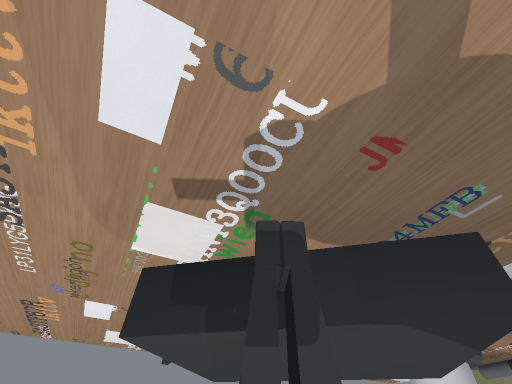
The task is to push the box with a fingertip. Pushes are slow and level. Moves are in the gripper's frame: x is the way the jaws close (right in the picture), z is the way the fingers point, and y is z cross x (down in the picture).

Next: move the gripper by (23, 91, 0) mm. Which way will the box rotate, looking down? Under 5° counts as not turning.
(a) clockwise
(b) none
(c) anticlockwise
b

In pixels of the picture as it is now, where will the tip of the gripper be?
(301, 312)

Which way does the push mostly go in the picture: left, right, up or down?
down

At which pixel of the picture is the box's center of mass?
(307, 328)

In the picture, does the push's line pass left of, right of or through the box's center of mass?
Through it
